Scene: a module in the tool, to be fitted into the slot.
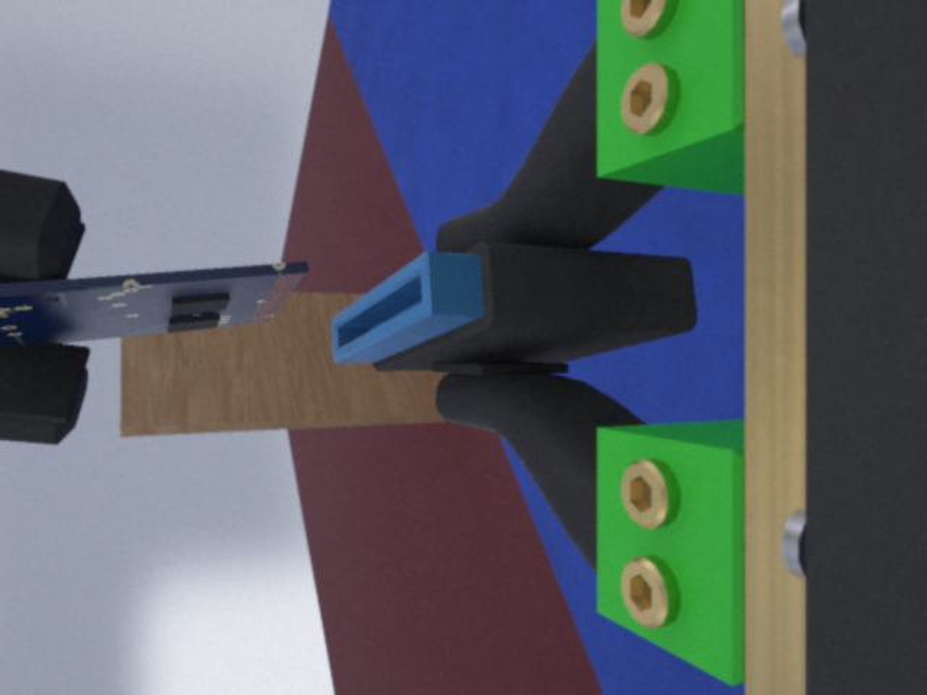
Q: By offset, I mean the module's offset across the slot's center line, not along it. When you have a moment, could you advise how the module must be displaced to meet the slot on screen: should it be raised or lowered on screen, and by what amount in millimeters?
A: Lowered, 2.8 mm

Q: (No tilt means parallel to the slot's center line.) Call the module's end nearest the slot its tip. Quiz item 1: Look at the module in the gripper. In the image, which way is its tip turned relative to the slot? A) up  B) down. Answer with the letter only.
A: A

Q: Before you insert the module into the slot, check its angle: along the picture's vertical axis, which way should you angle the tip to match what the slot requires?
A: Down

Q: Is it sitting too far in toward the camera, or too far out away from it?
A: Too far out away from it

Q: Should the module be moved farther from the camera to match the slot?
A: No

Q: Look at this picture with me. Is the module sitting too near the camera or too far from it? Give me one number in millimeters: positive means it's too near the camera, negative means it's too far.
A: -23.2 mm
